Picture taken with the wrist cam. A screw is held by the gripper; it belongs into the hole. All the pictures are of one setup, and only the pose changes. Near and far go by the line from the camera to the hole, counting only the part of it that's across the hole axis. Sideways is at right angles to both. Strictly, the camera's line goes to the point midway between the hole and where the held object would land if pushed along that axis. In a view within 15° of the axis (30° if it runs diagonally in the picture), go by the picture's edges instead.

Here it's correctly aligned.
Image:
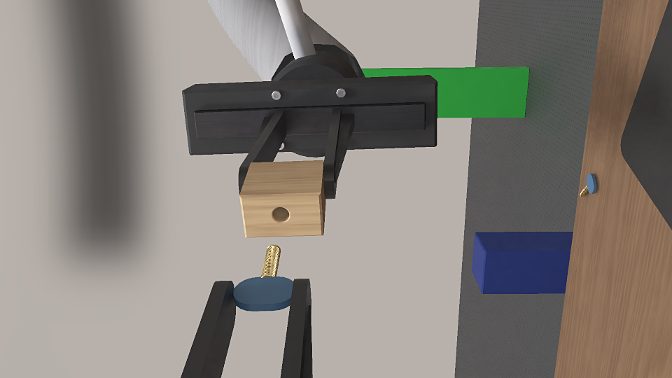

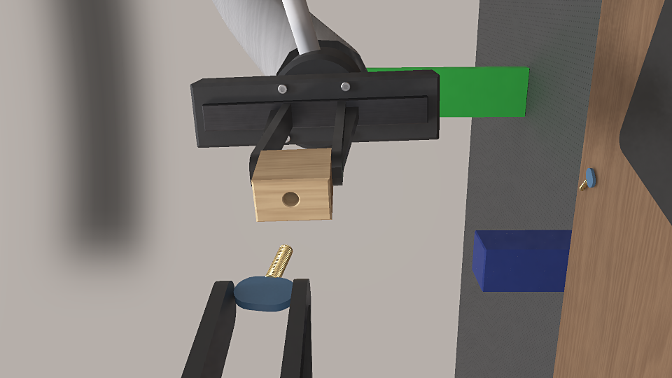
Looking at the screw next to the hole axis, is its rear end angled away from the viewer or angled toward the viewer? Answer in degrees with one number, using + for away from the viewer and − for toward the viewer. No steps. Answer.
+2
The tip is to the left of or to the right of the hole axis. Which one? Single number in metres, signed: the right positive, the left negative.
+0.0011
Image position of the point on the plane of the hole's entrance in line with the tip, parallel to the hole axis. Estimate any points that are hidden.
(294, 201)
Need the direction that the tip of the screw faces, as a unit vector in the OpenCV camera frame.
[0.19, -0.46, 0.87]

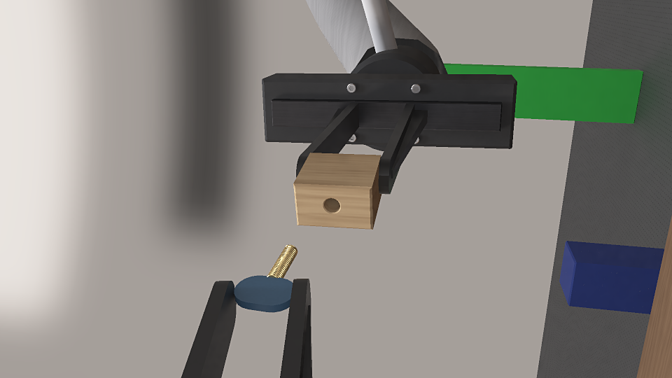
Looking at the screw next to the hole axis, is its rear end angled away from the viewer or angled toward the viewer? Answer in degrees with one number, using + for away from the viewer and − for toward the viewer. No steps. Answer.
+2
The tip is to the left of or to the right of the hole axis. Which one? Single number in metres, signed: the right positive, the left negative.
-0.0059
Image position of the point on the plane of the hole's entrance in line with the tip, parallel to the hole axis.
(312, 203)
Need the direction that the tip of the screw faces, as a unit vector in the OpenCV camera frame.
[0.26, -0.46, 0.85]
